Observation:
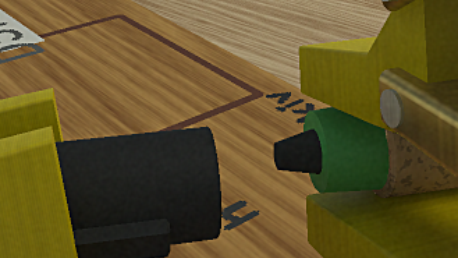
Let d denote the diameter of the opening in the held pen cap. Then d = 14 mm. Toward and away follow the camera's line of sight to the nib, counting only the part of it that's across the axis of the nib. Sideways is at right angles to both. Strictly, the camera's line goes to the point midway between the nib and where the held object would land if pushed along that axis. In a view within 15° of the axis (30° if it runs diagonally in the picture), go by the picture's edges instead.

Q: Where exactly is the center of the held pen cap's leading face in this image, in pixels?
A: (213, 181)

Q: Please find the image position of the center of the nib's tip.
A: (276, 156)

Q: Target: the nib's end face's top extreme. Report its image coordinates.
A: (275, 142)

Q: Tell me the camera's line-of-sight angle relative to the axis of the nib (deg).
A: 76°

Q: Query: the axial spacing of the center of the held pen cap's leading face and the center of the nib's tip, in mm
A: 9.4 mm

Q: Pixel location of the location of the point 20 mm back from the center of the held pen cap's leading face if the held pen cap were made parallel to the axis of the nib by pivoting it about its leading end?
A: (80, 198)

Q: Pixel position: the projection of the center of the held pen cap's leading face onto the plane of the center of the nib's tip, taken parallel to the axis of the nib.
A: (271, 173)

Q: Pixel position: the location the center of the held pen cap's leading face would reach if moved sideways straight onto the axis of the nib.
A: (216, 163)

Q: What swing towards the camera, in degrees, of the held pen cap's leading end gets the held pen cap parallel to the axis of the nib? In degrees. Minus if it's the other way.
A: -2

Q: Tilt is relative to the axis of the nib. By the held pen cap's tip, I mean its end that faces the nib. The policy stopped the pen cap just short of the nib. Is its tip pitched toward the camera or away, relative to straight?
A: Its tip is pitched toward the camera.

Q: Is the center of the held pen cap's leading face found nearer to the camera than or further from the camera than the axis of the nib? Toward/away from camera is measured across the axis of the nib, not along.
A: further

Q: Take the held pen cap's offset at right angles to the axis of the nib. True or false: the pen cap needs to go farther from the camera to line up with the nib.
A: False
